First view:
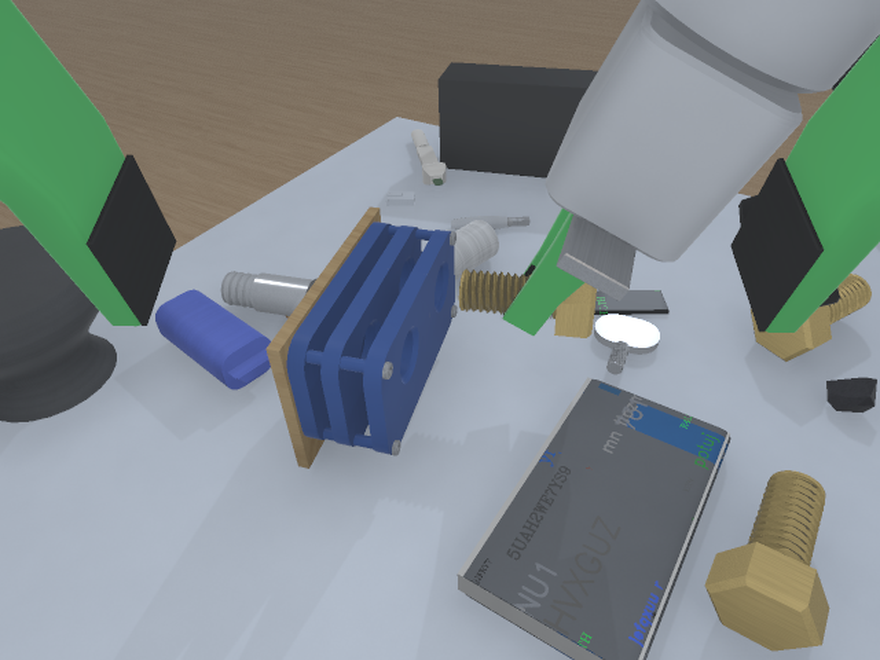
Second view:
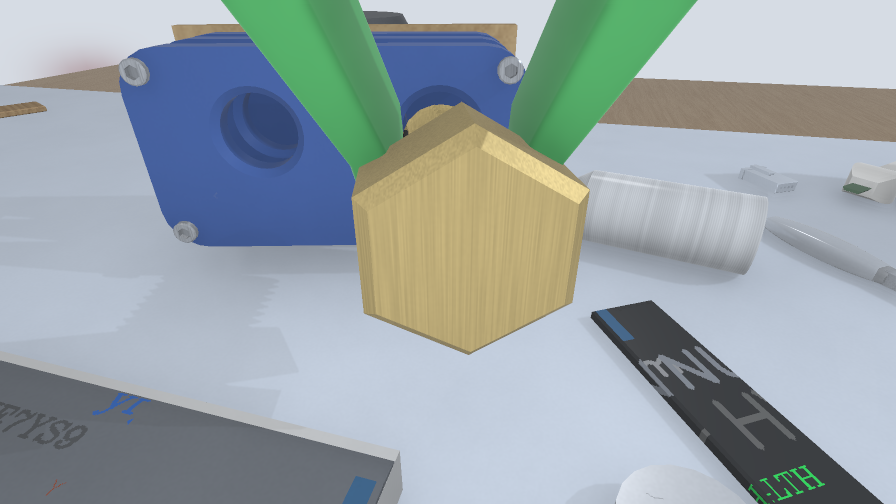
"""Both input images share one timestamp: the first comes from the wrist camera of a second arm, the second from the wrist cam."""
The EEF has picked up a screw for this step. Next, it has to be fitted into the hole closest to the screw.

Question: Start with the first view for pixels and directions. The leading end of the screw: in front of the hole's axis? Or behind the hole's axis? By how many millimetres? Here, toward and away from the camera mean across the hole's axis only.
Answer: 0.0 mm
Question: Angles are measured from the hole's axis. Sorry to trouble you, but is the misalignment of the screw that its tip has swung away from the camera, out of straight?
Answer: No
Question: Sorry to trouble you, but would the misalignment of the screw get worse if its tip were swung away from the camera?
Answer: No
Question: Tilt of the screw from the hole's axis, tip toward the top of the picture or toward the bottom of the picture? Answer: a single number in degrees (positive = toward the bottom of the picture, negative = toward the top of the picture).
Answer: 3.7
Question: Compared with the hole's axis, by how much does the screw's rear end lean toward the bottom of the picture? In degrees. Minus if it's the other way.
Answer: -3.7
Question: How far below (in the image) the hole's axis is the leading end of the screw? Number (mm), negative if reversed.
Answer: 0.0
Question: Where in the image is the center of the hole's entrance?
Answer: [441, 286]
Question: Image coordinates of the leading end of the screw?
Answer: [462, 289]
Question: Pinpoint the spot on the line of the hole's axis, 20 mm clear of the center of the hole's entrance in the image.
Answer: [483, 293]
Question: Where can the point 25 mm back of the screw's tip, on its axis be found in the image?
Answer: [516, 294]
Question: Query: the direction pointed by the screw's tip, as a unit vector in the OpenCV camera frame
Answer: [-0.97, -0.09, 0.20]
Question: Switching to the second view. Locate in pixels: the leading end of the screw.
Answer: [440, 144]
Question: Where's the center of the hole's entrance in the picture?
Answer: [439, 133]
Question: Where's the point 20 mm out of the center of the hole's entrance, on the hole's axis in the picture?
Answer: [441, 157]
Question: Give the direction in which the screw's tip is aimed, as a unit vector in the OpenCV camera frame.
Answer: [-0.09, -0.48, 0.87]
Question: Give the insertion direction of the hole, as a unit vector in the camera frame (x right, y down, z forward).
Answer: [-0.03, -0.51, 0.86]
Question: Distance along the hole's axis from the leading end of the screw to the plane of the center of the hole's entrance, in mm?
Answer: 10.0 mm
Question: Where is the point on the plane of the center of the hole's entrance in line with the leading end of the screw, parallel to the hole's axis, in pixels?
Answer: [439, 132]
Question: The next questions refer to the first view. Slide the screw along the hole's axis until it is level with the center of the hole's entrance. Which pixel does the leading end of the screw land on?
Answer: [441, 286]
